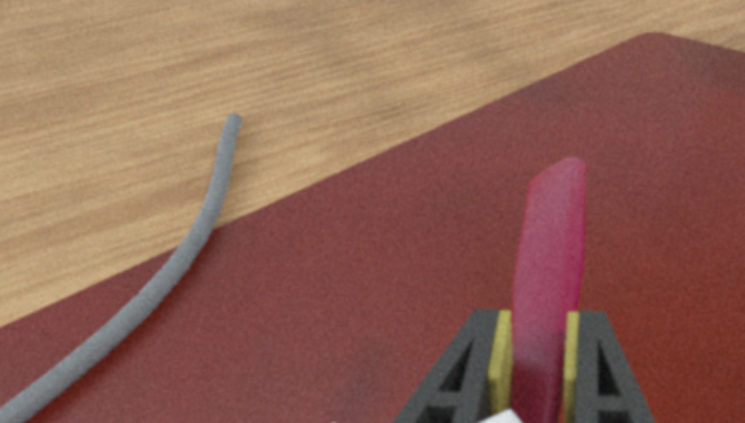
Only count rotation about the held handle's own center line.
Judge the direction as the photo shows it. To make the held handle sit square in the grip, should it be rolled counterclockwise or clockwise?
Clockwise
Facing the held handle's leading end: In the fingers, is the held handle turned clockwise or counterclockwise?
Clockwise
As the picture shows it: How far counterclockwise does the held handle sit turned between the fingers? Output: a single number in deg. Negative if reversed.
31
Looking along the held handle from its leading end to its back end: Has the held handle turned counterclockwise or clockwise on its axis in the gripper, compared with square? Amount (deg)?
Clockwise, 31°
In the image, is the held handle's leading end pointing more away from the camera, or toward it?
Away
